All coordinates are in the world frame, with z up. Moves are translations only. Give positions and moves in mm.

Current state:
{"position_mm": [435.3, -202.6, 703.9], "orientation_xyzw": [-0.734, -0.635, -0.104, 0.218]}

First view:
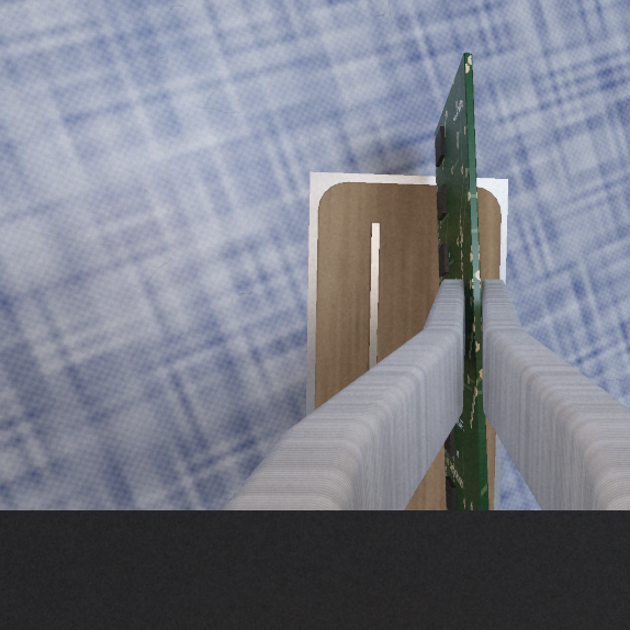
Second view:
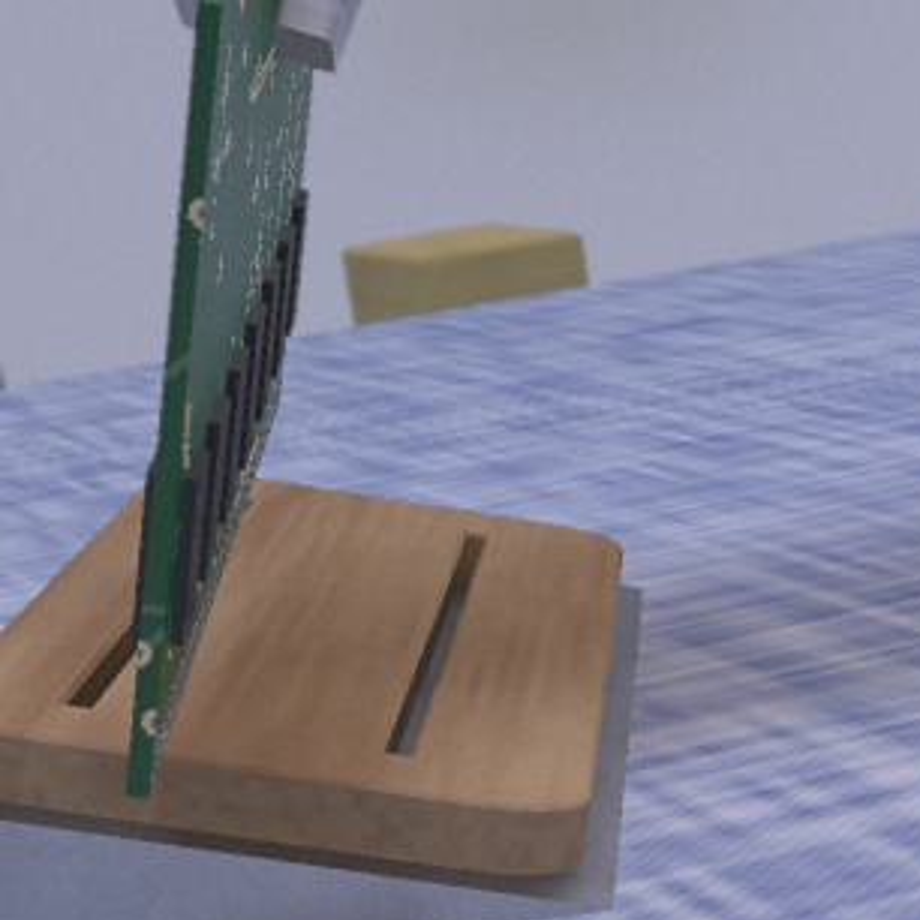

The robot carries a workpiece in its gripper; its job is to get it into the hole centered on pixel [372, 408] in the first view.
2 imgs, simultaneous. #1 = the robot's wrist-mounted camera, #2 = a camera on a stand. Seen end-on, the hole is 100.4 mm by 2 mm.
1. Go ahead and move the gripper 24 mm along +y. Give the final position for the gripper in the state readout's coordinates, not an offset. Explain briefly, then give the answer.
Now at [435.3, -202.6, 703.9]
Move by [0.0, 24.0, 0.0]
x: 435.3 + 0.0 = 435.3
y: -202.6 + 24.0 = -178.6
z: 703.9 + 0.0 = 703.9
So: [435.3, -178.6, 703.9]
